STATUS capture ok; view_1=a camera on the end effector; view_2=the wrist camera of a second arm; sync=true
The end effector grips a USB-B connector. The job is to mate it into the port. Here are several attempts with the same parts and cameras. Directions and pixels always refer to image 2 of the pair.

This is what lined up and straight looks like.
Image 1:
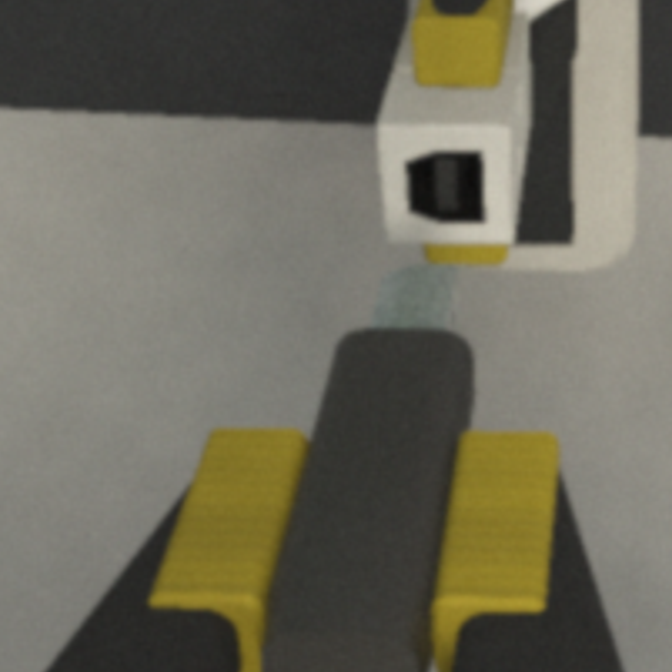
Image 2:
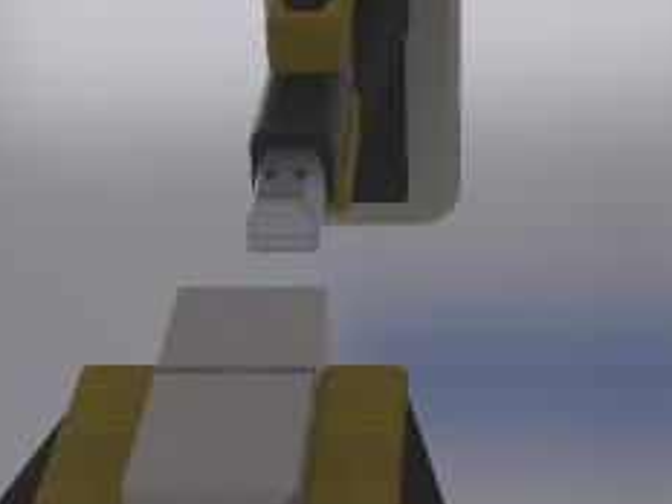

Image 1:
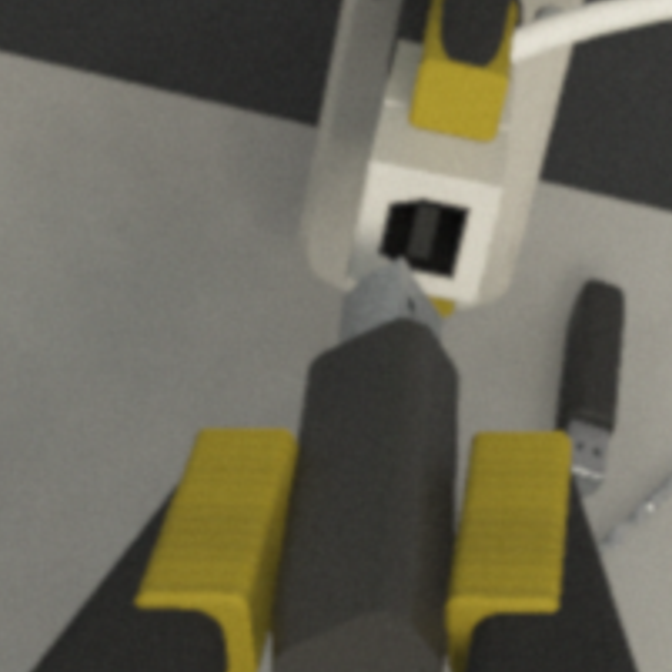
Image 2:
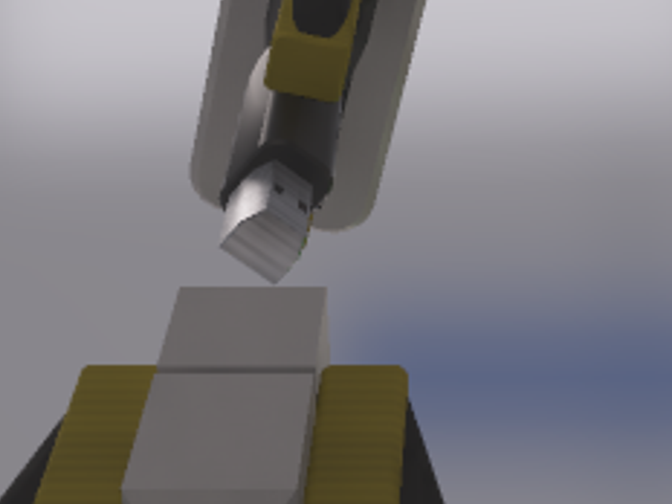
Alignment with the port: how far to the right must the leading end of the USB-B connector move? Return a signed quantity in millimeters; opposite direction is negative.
1.2
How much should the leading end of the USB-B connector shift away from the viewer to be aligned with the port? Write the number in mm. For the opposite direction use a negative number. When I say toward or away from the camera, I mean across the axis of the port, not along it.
1.8
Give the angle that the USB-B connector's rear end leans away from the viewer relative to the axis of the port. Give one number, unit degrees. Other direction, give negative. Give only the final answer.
4

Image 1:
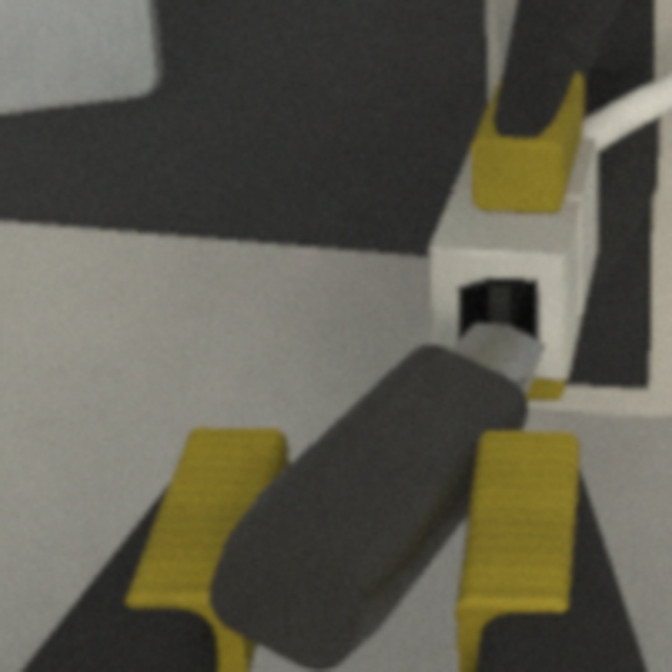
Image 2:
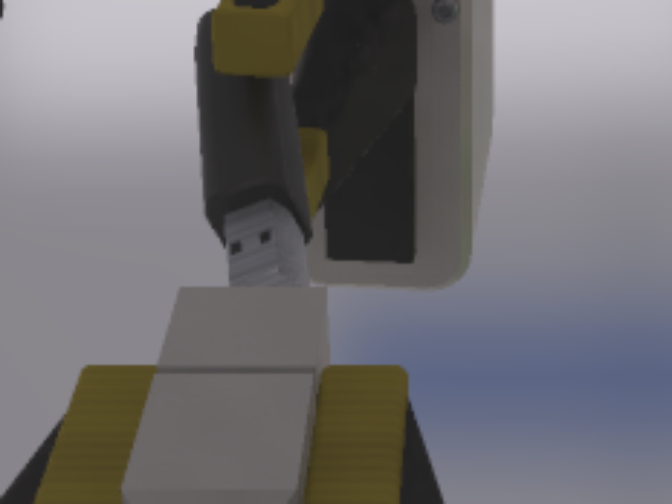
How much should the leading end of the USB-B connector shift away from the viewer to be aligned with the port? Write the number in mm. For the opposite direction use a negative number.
-1.7
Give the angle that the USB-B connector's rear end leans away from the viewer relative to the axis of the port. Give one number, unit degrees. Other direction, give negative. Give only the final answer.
-7

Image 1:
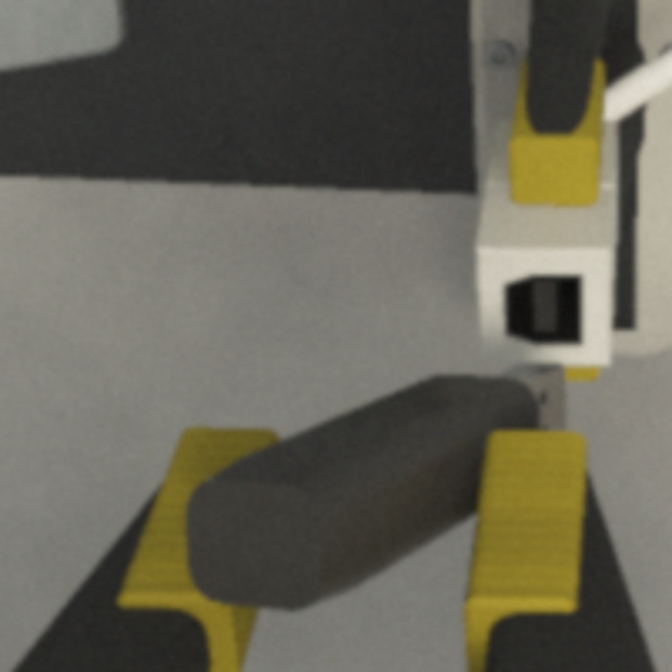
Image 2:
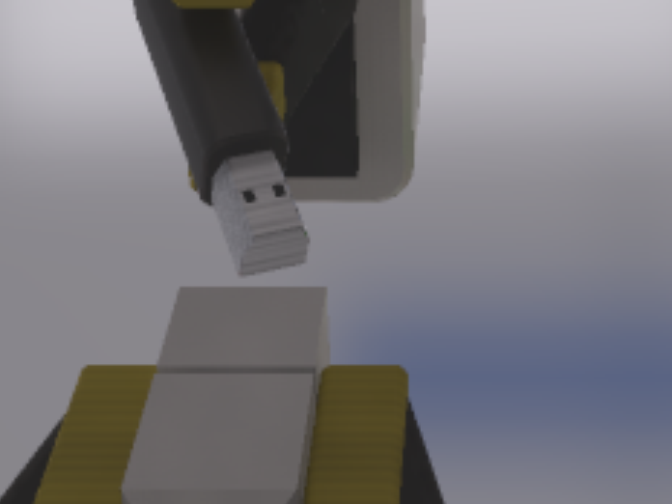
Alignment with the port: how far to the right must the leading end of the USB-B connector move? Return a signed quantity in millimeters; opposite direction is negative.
0.0
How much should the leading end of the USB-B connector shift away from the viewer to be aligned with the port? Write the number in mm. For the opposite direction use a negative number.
0.1
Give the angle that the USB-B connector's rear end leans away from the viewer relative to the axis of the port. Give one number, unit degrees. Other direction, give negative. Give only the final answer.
-17
